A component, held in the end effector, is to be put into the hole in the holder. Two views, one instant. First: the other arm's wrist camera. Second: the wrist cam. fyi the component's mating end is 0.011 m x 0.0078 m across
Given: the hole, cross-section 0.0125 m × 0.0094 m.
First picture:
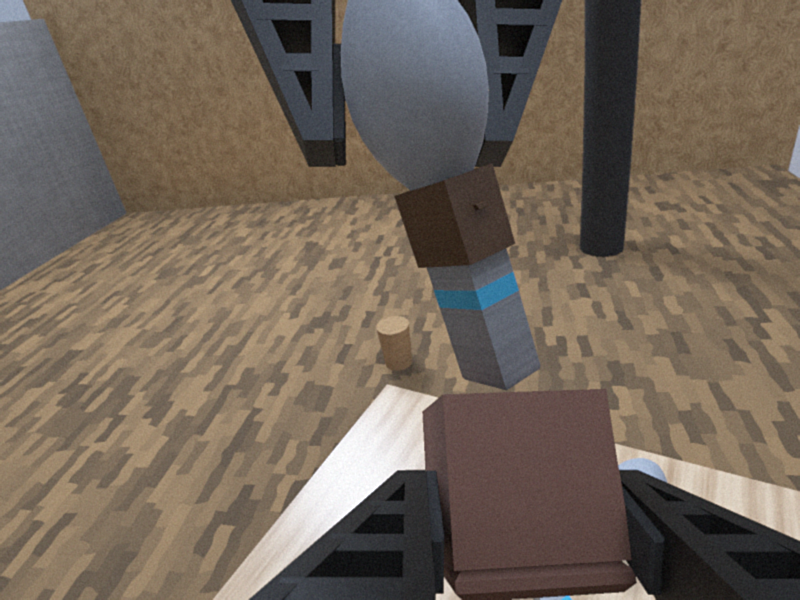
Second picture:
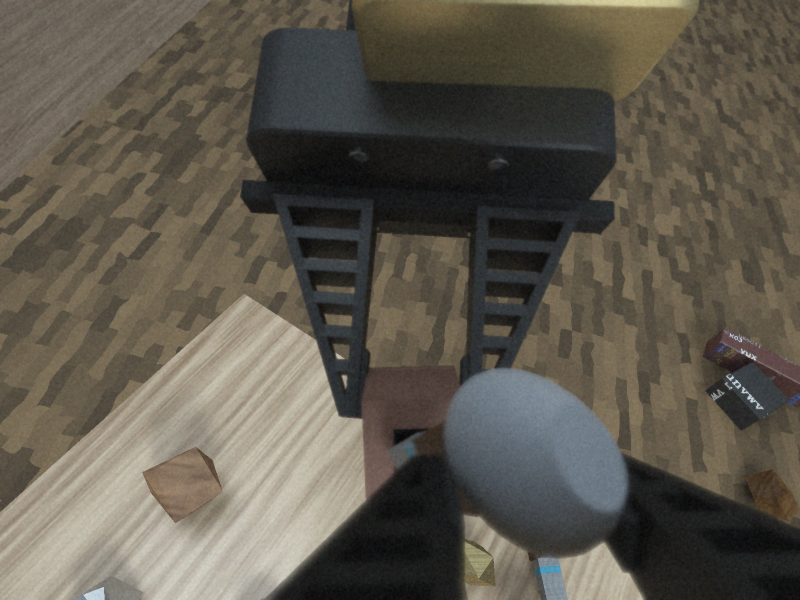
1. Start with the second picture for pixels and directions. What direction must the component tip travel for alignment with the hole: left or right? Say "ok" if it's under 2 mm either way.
ok
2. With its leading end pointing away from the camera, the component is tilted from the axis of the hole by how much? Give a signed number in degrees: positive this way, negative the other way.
28.1
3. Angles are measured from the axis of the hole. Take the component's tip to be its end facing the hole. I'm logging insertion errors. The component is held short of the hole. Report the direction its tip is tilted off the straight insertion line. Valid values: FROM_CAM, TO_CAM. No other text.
FROM_CAM
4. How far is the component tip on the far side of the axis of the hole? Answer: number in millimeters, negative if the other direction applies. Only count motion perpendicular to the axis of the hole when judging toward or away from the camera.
0.2
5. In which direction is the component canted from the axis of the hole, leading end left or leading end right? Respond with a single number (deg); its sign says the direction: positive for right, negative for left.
-18.8
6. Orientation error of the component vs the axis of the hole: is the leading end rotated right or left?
left
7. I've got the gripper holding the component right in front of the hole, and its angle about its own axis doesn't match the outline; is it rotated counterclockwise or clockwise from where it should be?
It's rotated 22.7° counterclockwise from where it should be.
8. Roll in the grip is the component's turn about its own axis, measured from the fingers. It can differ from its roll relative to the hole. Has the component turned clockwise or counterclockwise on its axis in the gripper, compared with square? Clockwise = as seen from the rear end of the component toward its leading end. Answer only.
counterclockwise
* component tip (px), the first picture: (501, 374)
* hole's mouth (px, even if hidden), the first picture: (501, 401)
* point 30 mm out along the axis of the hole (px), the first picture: (484, 233)
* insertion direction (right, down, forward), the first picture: [0.04, 0.96, -0.29]
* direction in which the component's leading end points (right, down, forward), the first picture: [0.32, 0.92, 0.21]
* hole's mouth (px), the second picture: (414, 454)
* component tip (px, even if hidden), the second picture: (412, 464)
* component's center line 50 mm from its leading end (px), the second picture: (533, 459)
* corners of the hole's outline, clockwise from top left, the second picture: (393, 429), (434, 428), (435, 479), (394, 480)
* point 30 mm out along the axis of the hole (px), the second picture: (418, 536)
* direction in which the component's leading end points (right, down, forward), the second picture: [-0.30, 0.30, 0.91]
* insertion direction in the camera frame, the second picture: [0.00, -0.18, 0.98]
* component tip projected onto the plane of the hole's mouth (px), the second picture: (412, 455)
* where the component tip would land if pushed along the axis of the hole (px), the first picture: (503, 401)
